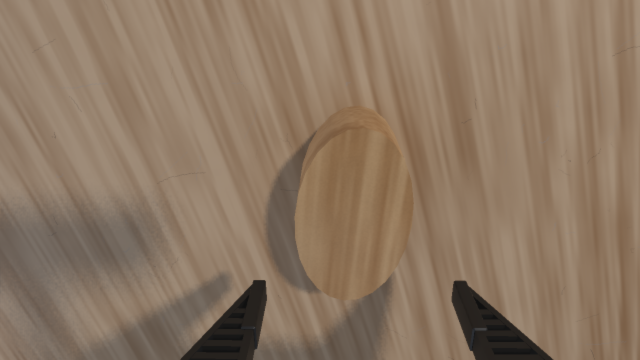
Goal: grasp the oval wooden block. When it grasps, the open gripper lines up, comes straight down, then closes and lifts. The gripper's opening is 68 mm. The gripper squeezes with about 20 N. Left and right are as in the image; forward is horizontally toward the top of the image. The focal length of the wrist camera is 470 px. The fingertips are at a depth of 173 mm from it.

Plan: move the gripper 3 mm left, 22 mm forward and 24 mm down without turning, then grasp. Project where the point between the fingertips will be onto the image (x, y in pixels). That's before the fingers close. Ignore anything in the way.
(349, 207)

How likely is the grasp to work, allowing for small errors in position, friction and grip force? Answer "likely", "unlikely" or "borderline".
likely

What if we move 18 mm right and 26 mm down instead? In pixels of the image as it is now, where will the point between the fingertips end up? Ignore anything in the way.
(398, 252)
